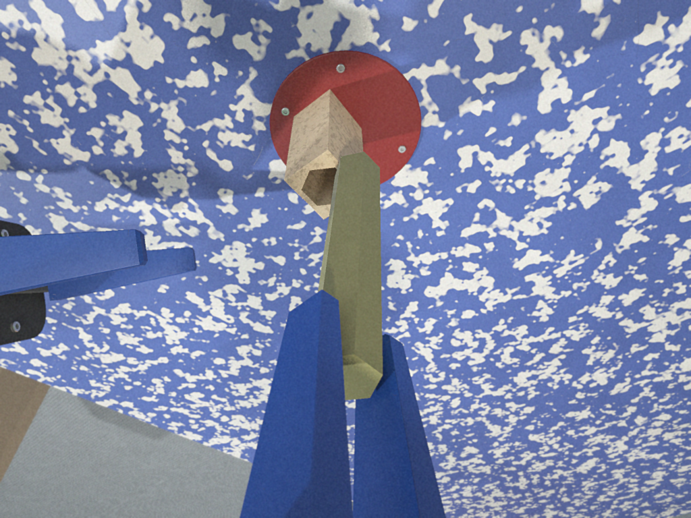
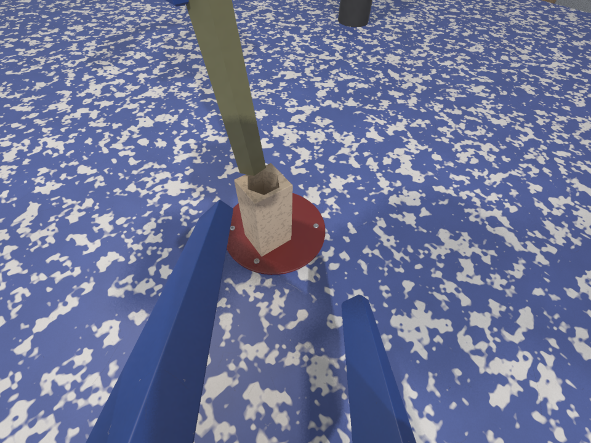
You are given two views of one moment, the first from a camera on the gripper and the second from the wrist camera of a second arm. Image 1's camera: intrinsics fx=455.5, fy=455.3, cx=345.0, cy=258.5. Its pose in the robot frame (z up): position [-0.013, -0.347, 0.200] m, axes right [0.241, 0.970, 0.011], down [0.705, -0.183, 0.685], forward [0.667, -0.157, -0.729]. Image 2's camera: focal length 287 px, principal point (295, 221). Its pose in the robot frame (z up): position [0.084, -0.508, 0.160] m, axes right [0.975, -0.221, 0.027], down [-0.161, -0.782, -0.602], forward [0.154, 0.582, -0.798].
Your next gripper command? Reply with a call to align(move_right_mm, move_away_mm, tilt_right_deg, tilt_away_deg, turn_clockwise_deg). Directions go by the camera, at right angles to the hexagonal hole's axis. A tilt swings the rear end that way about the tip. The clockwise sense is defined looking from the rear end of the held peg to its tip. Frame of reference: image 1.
align(-13.7, 8.4, 4, 5, 7)
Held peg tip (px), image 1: (357, 172)
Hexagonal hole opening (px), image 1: (325, 187)
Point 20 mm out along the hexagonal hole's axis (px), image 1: (324, 215)
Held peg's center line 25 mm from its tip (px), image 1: (355, 202)
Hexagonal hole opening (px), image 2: (263, 181)
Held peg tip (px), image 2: (251, 165)
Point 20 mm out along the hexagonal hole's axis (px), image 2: (261, 156)
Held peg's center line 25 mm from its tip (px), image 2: (243, 133)
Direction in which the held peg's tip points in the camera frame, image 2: [0.06, 0.55, 0.83]
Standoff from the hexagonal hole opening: 1 mm
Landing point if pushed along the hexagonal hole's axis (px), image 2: (252, 166)
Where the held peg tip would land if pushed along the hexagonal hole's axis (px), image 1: (357, 170)
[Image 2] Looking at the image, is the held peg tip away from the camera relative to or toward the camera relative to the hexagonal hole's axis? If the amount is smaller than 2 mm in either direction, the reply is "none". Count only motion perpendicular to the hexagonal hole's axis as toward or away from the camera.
Away
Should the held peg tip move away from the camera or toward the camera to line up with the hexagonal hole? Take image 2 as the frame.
Toward
